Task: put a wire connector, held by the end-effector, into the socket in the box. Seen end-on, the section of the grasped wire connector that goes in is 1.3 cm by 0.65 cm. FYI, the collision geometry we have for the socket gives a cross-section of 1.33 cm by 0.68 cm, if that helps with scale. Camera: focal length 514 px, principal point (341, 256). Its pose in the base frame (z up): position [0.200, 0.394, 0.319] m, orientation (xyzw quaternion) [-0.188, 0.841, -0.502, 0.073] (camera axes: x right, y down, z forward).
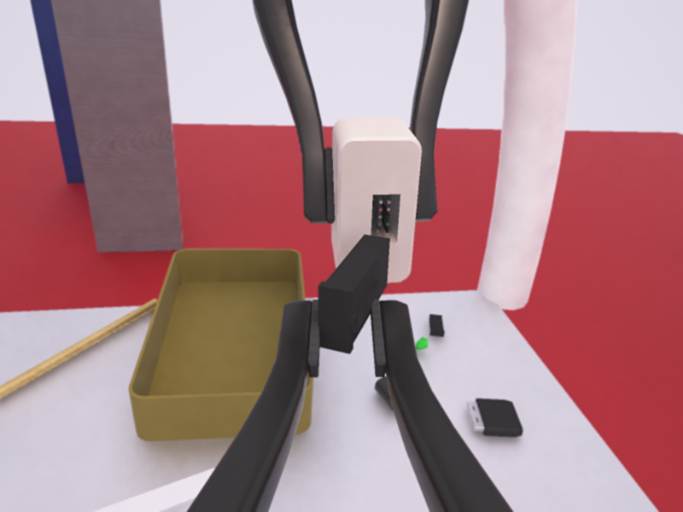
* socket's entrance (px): (385, 219)
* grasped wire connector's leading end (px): (376, 259)
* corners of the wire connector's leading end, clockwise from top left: (364, 233), (390, 237), (387, 285), (362, 280)
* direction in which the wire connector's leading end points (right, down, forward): [0.34, -0.40, 0.85]
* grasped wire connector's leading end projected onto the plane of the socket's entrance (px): (374, 252)
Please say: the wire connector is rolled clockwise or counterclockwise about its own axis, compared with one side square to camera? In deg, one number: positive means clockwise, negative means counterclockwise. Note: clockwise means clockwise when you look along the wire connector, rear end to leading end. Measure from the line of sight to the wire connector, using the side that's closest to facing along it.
-28
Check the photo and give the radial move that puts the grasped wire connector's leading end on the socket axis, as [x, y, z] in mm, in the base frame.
[-1.6, -1.0, 9.3]
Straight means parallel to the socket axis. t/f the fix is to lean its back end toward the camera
false
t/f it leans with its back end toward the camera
true
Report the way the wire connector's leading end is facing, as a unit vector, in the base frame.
[0.05, -1.00, -0.04]
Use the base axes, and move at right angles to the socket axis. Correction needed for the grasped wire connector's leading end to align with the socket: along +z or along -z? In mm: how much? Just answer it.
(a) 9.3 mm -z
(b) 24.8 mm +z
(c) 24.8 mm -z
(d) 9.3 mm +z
d
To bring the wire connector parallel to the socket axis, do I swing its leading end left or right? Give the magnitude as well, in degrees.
left, 22°
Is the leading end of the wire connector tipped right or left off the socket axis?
right
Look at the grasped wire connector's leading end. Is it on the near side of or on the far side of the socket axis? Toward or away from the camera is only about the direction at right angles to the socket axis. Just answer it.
far side
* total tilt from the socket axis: 25°
